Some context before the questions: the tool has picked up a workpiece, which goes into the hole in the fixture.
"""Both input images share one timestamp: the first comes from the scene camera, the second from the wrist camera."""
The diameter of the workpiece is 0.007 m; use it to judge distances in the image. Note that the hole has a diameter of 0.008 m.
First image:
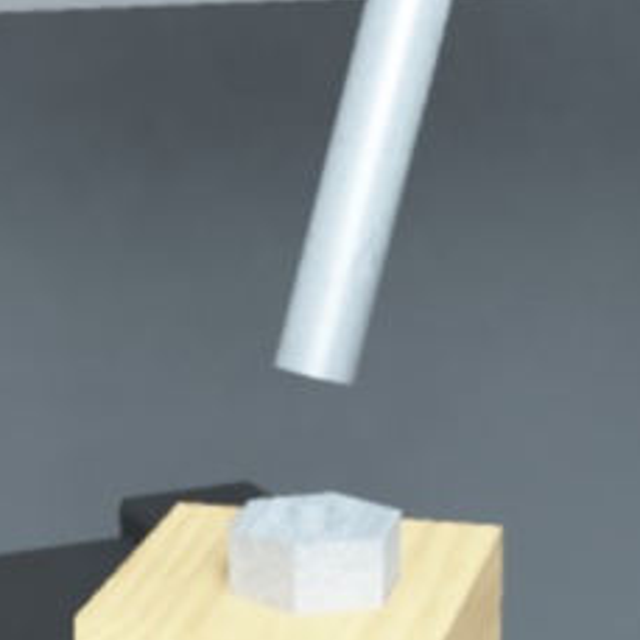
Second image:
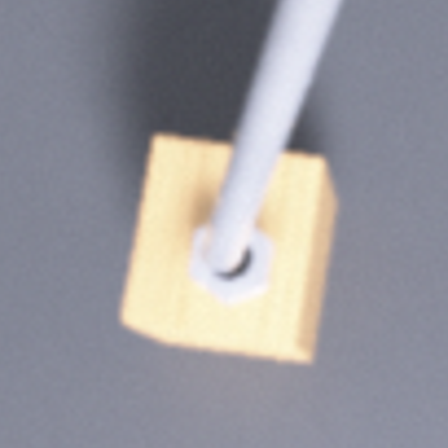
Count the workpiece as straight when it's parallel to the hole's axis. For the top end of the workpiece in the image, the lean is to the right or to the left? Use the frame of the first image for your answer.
right

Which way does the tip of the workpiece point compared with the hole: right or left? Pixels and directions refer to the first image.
Left

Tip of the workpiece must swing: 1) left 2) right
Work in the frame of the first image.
2

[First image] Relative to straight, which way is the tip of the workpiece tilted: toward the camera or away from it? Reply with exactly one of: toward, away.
toward

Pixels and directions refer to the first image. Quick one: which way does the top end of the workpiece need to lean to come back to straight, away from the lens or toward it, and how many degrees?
Toward the lens, 12°
